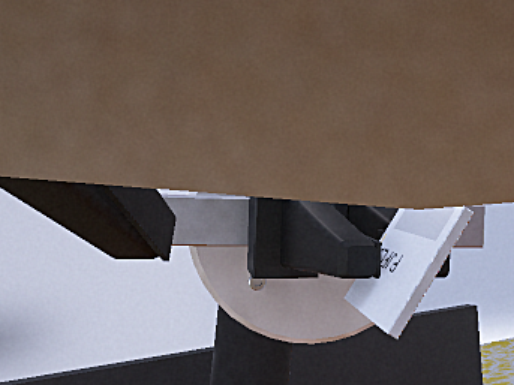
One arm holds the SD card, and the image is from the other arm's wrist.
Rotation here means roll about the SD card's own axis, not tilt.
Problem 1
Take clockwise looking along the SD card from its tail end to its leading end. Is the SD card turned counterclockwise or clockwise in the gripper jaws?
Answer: counterclockwise

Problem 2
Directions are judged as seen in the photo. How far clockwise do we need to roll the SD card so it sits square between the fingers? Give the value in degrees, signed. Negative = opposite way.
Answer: -30.8

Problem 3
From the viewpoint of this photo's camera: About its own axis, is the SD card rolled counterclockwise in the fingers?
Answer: no

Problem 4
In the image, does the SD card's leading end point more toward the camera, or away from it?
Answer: toward

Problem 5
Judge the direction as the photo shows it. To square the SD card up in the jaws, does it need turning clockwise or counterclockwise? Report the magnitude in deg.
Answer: 30.8° counterclockwise
